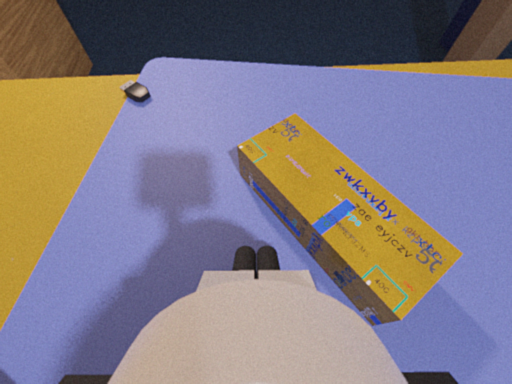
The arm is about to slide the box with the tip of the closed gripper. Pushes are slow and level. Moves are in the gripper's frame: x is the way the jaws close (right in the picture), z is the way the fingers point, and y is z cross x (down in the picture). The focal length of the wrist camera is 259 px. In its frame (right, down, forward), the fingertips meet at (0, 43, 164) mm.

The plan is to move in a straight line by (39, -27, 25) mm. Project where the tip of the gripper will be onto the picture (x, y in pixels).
(311, 207)

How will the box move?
It slides, and turns clockwise by about 15° (seen from above).
